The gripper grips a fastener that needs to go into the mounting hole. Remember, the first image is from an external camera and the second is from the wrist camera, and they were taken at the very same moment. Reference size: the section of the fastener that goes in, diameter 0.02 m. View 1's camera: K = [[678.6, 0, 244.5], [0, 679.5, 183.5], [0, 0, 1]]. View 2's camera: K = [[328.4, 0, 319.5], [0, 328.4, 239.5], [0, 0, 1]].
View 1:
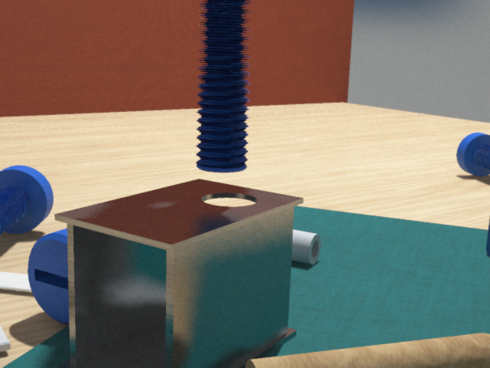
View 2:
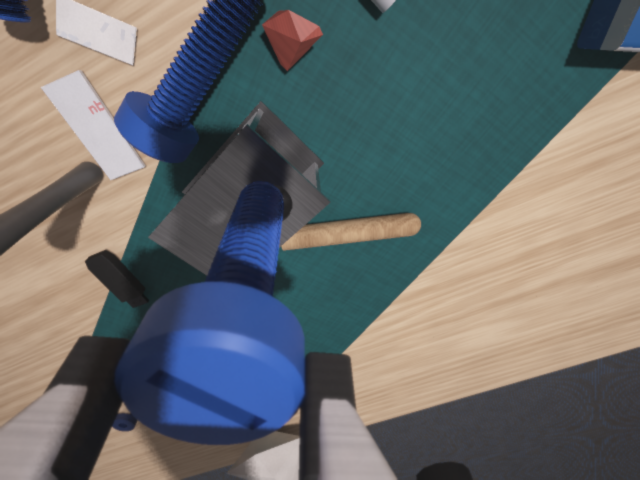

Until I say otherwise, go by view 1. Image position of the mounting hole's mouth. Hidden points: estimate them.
(229, 199)
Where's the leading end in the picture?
(221, 168)
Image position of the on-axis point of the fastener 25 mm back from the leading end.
(223, 102)
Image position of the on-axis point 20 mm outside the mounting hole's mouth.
(231, 146)
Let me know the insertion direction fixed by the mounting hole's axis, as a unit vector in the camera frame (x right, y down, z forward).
[-0.03, 0.98, 0.22]
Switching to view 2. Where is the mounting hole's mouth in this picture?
(270, 204)
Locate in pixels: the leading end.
(261, 201)
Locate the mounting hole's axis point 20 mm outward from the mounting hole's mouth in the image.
(266, 225)
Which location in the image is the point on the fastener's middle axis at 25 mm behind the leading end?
(254, 230)
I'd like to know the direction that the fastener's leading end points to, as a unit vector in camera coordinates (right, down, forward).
[-0.04, -0.54, 0.84]
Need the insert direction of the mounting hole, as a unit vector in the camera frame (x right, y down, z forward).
[-0.04, -0.54, 0.84]
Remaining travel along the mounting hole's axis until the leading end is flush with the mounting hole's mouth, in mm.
10.6 mm
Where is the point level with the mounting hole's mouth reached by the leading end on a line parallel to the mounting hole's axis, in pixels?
(264, 191)
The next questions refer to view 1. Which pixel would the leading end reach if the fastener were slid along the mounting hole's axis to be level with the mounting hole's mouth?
(221, 195)
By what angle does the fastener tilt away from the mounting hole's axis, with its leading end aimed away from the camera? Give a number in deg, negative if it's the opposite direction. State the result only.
0.0
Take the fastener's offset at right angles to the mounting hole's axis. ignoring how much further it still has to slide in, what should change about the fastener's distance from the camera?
make it closer
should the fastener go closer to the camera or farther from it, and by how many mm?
closer to the camera, 6.6 mm
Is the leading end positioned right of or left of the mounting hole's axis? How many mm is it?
Left, 3.4 mm
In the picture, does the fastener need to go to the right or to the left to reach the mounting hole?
It needs to go to the right.
